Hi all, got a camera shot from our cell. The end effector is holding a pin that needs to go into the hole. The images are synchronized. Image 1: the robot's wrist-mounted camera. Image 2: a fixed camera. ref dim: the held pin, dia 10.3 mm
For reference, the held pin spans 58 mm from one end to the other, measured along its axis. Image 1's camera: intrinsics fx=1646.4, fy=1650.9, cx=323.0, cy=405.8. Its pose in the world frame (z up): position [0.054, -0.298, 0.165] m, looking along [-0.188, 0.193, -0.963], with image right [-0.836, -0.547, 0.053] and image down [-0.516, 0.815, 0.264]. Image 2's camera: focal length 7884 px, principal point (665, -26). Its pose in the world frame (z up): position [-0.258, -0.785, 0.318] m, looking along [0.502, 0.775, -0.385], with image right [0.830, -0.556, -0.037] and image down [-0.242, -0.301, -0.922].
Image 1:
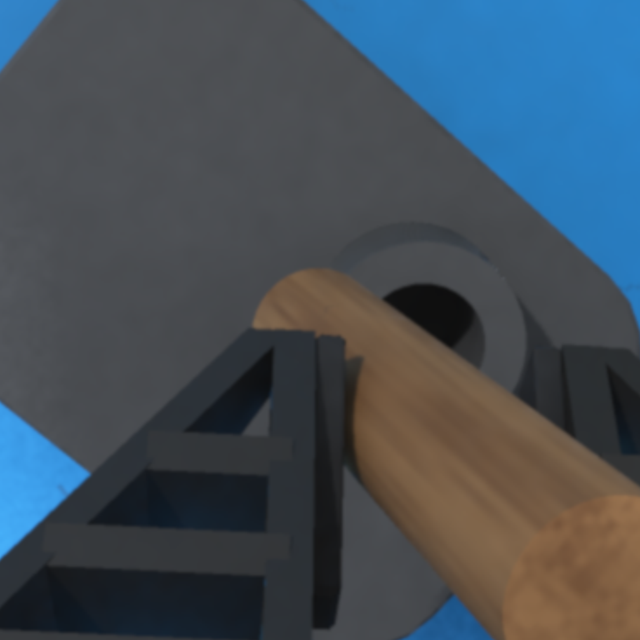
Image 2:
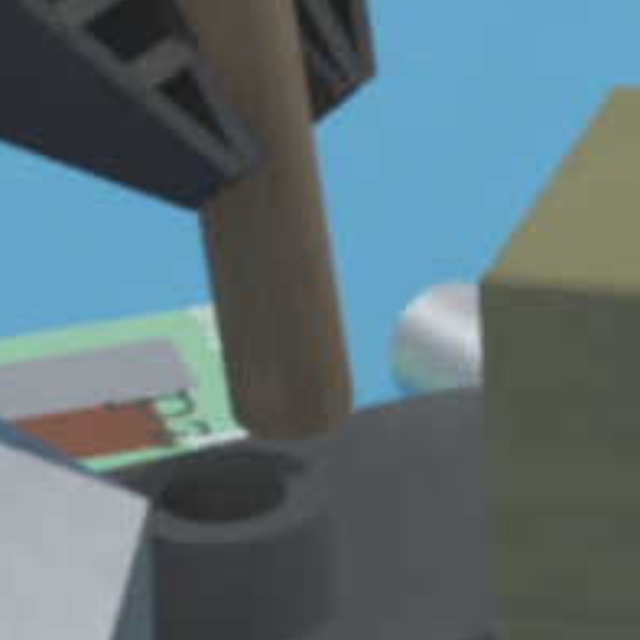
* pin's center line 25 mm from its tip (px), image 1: (405, 414)
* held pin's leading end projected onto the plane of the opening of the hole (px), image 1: (313, 320)
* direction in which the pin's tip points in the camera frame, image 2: [0.11, 0.84, 0.53]
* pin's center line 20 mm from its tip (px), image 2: (259, 203)

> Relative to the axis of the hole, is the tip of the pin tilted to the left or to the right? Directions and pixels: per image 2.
right

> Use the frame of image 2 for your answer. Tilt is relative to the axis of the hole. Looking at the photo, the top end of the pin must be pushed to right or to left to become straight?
right

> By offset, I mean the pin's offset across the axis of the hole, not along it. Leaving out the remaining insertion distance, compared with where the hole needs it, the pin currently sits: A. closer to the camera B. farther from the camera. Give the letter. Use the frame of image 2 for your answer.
B

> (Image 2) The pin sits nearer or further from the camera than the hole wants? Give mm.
Further, 7.0 mm.
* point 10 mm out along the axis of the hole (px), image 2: (215, 385)
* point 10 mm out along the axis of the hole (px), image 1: (436, 375)
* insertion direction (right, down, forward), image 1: [-0.05, -0.26, 0.96]
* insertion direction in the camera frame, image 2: [0.04, 0.92, 0.38]

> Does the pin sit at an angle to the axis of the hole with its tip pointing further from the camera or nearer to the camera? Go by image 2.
further
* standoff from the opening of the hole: 4.6 mm
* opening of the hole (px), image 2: (222, 495)
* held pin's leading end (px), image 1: (315, 332)
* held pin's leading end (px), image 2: (292, 403)

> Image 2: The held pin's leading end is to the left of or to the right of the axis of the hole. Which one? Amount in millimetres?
6.2 mm right
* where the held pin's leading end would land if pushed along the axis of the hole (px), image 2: (295, 453)
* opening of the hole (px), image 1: (422, 345)

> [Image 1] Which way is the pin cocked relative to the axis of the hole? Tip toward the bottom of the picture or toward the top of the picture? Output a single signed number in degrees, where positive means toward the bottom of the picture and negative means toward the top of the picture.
0
